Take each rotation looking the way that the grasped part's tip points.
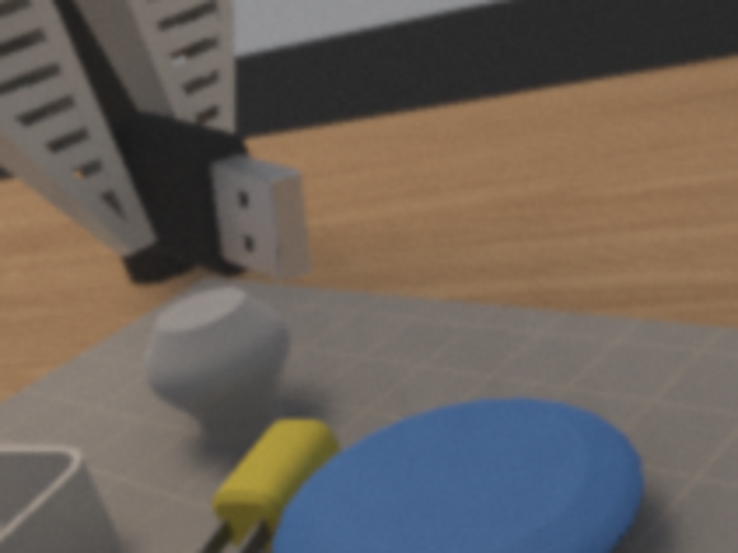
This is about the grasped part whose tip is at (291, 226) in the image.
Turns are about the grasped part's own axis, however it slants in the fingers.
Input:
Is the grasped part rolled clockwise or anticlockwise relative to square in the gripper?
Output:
anticlockwise
